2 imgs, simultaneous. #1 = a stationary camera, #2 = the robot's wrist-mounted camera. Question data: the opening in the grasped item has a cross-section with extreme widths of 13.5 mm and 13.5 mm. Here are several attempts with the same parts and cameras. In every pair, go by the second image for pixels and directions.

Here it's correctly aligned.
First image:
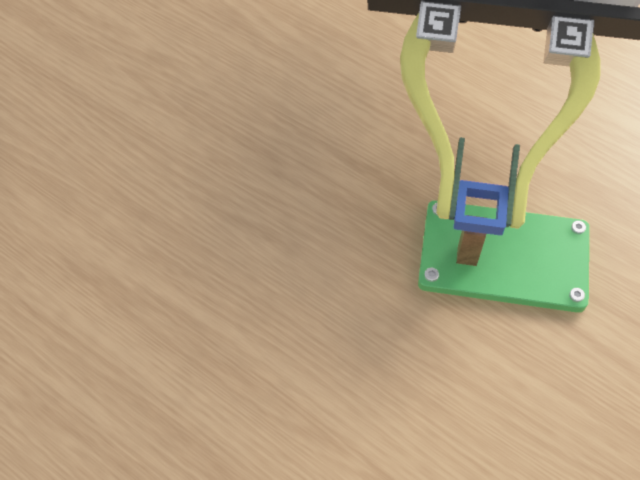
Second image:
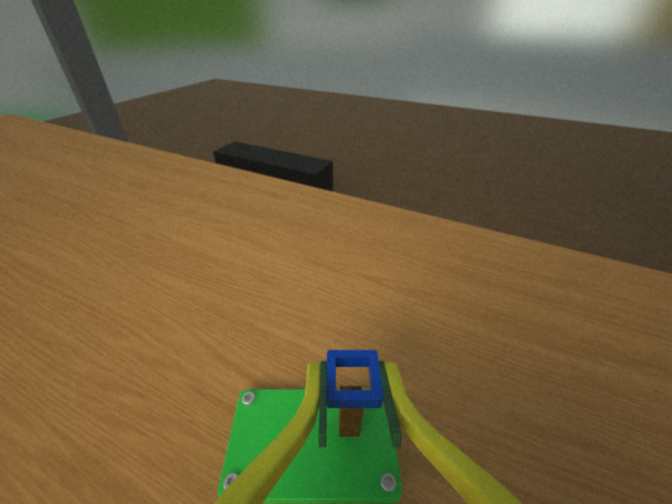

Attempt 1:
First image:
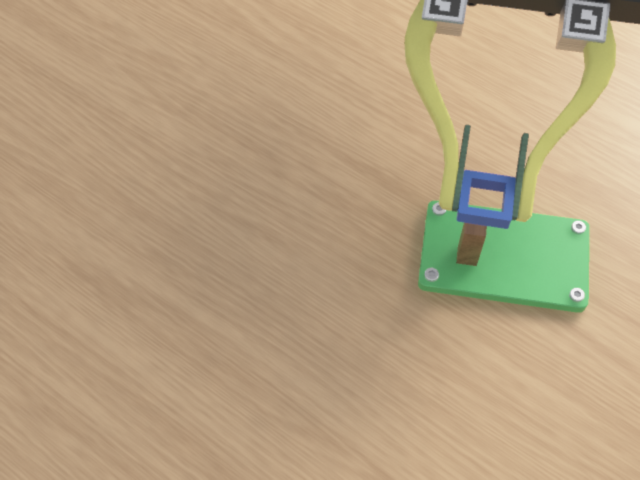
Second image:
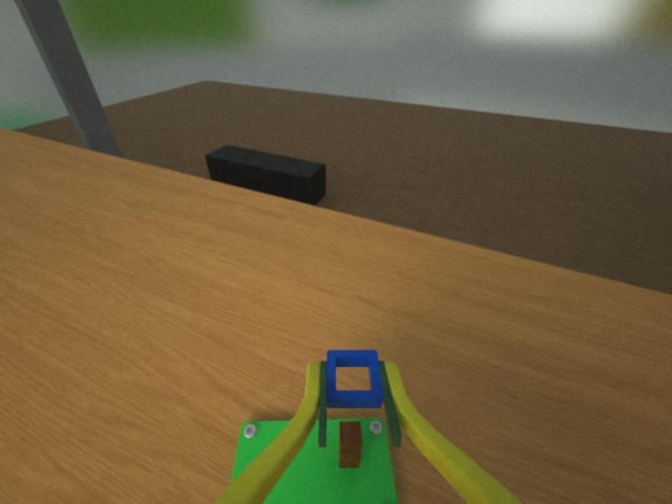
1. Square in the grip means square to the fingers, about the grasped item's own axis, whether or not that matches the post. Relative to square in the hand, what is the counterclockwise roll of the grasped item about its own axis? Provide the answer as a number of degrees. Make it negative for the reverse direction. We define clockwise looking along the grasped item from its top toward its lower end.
0

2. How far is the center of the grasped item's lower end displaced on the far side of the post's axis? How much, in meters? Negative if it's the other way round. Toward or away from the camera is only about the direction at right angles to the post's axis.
+0.0069

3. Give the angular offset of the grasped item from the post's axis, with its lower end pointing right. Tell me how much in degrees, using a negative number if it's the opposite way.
0

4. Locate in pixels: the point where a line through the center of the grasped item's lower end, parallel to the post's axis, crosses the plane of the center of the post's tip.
x=349, y=416

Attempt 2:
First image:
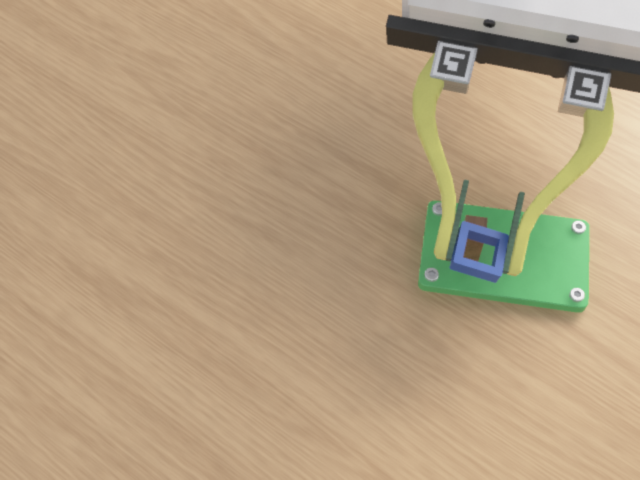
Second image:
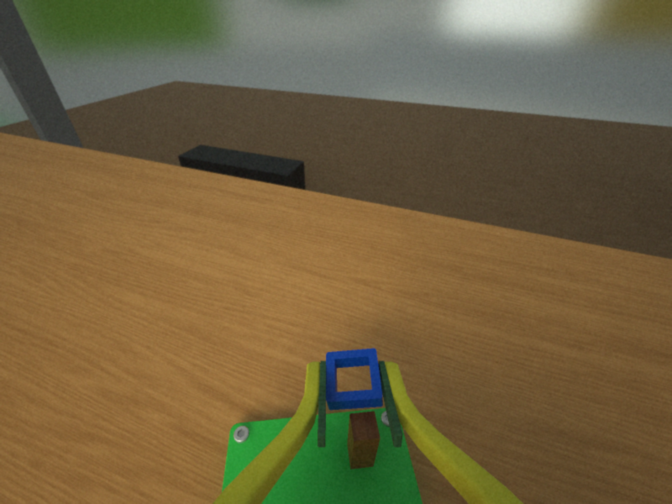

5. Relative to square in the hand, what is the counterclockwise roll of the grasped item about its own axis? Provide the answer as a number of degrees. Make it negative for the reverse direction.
0

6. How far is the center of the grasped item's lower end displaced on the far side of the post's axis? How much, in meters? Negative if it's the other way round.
+0.0146

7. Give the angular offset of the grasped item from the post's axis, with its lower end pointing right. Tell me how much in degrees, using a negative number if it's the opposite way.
+8

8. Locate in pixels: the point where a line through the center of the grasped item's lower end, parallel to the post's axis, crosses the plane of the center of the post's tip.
x=353, y=384
